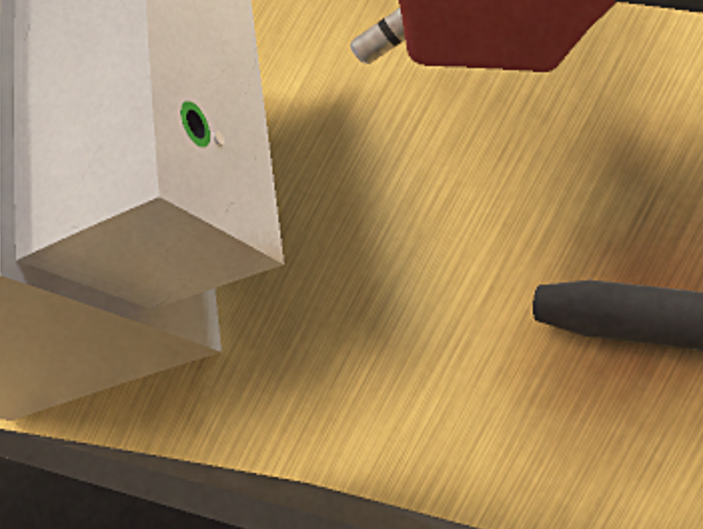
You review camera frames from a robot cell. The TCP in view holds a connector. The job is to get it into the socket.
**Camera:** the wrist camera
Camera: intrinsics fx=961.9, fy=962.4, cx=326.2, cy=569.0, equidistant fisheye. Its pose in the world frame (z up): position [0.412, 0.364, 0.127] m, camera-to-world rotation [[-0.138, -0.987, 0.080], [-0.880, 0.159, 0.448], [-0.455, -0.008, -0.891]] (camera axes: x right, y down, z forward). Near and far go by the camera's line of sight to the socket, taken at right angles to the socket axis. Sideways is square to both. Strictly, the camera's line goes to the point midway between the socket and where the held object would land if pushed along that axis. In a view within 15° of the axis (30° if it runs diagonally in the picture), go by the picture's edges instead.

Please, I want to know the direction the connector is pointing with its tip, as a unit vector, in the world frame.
[-0.24, 0.97, -0.08]
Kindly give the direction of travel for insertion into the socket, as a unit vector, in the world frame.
[0.01, 1.00, 0.00]
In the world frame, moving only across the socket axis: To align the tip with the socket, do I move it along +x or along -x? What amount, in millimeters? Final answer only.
+x, 0.1 mm
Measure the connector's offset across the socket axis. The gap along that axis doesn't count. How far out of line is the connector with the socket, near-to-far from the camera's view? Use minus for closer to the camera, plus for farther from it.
-0.9 mm
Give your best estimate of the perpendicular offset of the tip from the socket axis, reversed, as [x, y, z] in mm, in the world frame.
[0.1, 0.0, -1.1]
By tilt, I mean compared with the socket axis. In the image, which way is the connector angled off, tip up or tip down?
Tip down
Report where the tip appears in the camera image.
[357, 54]
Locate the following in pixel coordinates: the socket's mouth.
[195, 124]
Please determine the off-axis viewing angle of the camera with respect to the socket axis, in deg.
63 degrees
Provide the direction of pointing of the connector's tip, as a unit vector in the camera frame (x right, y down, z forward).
[-0.78, 0.39, 0.49]
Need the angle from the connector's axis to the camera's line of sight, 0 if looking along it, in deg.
79 degrees
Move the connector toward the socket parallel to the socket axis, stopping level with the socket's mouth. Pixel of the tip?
[190, 121]
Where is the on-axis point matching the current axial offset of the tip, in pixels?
[361, 58]
